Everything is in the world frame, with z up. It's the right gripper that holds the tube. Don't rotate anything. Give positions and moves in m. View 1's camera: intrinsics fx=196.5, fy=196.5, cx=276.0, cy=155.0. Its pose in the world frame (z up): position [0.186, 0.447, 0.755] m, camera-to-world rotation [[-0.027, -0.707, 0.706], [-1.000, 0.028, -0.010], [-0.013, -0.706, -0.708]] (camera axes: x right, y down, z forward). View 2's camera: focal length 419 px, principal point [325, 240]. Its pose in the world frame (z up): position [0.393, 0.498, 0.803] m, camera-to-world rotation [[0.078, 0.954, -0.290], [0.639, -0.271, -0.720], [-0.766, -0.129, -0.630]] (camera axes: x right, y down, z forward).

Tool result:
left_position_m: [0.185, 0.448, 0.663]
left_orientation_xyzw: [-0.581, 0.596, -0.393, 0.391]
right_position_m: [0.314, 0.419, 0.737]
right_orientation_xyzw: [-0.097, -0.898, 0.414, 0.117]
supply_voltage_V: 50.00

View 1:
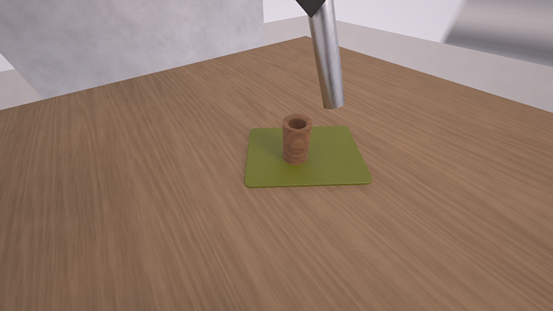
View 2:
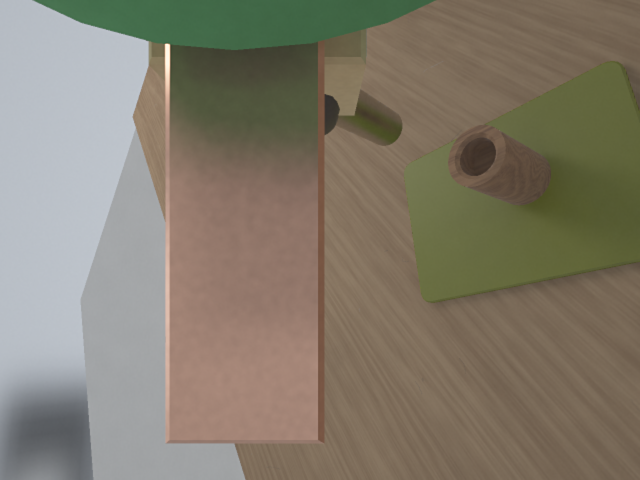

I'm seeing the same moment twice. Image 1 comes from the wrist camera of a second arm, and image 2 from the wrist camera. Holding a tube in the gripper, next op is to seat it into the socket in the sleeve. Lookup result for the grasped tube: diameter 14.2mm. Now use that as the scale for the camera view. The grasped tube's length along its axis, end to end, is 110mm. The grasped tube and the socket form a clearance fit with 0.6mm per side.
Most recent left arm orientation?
[-0.581, 0.596, -0.393, 0.391]
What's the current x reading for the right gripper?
0.314 m
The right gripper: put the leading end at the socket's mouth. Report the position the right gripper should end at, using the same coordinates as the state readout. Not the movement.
[0.330, 0.441, 0.712]
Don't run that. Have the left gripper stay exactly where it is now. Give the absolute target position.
[0.185, 0.448, 0.663]
